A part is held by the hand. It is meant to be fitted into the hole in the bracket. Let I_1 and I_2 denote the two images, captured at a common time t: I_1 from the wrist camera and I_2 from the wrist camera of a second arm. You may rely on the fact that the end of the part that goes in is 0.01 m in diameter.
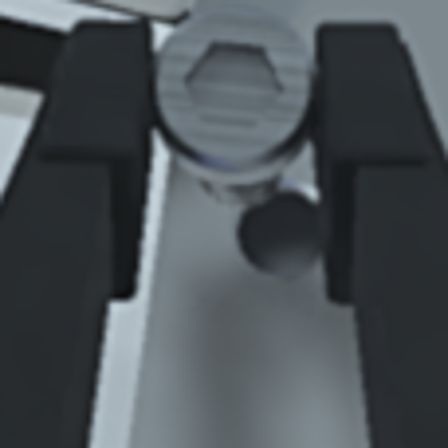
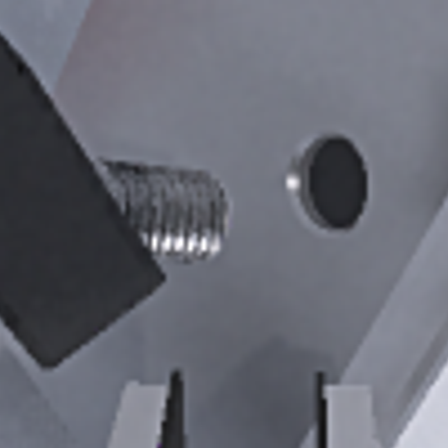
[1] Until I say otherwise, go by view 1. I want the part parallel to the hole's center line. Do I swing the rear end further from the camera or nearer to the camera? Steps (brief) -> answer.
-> If it were straight, the part would be seen about 19° from end-on
It's seen about 13° from end-on
Its rear end leans 19 - 13 = 6° nearer to the camera, so its tip points further from the camera
Final answer: further

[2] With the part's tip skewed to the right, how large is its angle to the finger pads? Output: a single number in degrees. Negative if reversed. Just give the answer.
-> 2

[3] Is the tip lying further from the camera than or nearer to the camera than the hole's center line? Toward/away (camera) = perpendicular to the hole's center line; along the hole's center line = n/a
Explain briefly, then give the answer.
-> View 1: tip at (241, 164), hole at (281, 229)
View 2: tip at (202, 217), hole at (326, 183)
Let g be the gap along the axis, d the offset away from view 1's camera, and s the offset to the right in view 1
s ≈ -2.3 mm
In view 1 it looks 7.8 mm out along the axis: 0.28 g + 0.96 d + 0.02 s = 7.8
In view 2 it looks 13.3 mm out along the axis: 0.68 g + 0.23 d + 0.69 s = 13.3
Solving: g = 21.2 mm, d = 2.0 mm
Final answer: further

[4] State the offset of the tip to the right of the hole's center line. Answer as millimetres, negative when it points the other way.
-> -2.3
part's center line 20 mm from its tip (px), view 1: (236, 119)
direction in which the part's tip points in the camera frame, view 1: [0.05, 0.30, 0.95]
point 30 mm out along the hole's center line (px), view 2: (126, 198)
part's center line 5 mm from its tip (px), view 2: (165, 214)
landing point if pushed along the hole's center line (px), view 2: (338, 205)
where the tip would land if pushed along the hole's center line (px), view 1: (258, 219)
